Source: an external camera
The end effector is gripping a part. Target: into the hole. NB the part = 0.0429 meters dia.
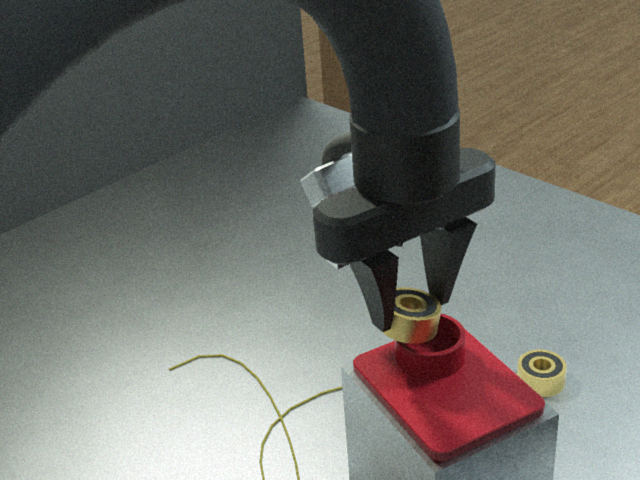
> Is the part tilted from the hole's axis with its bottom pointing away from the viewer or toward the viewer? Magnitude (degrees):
5 degrees toward
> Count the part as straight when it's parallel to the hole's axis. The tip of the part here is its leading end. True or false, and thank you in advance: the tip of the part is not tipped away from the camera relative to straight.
True
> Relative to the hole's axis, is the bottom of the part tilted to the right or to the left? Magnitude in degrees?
9 degrees left
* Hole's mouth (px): (430, 333)
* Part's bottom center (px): (407, 326)
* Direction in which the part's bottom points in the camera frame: [-0.10, 0.88, 0.47]
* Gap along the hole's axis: 8 mm
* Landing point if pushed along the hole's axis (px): (407, 334)
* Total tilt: 11 degrees
